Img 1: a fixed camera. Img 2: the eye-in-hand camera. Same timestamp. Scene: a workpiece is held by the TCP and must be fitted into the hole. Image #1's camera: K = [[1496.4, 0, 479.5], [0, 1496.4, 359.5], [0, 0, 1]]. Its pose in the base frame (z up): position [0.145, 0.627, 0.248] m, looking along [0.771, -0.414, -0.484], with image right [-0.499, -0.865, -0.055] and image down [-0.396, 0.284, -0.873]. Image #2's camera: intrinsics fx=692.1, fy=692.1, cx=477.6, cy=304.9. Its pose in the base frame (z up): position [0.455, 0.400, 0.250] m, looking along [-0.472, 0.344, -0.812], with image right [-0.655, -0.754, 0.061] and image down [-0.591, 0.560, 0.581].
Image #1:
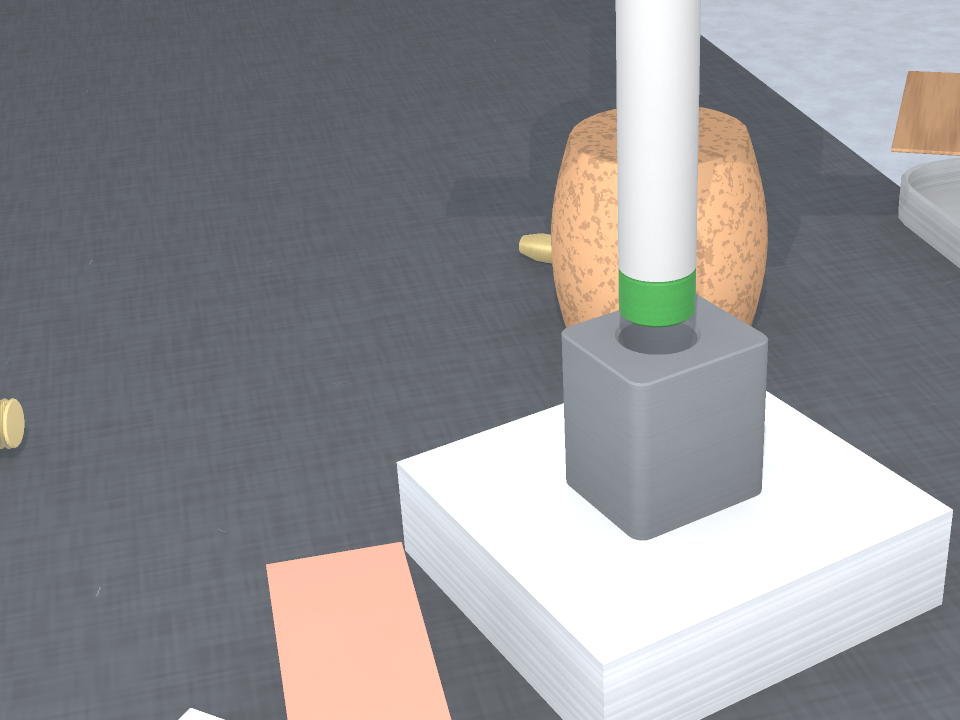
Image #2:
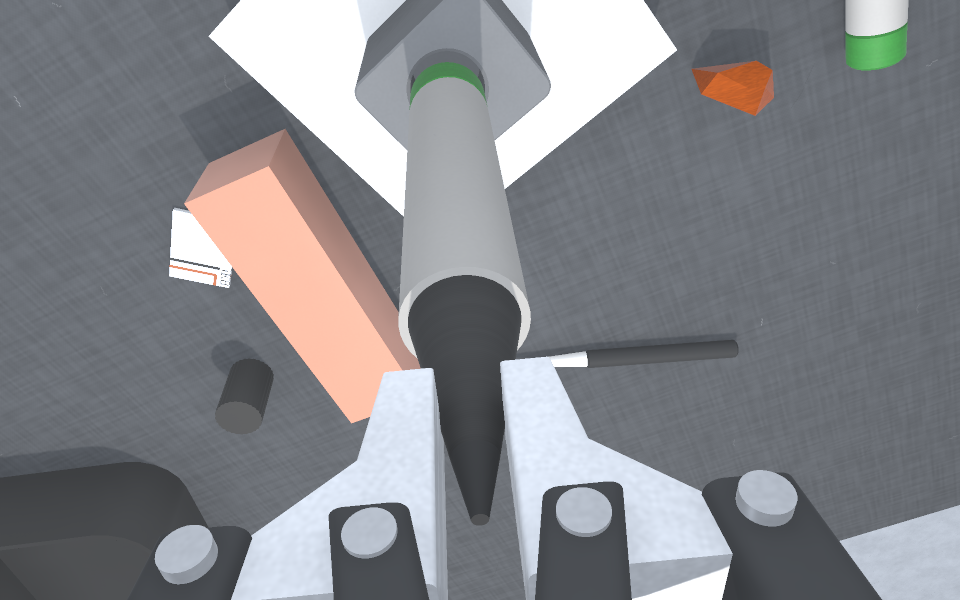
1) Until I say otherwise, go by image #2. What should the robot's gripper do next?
It's lined up and straight, so push it straight in.
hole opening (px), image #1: [657, 333]
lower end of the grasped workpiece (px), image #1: [657, 311]
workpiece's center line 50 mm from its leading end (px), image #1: [657, 115]
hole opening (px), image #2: [447, 90]
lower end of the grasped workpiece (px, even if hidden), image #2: [447, 98]
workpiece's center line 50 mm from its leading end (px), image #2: [454, 187]
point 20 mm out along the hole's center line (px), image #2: [450, 119]
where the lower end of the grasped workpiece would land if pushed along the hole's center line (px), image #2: [447, 90]
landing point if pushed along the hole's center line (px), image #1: [656, 333]
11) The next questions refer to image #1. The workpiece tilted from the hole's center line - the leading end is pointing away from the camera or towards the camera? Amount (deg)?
0°
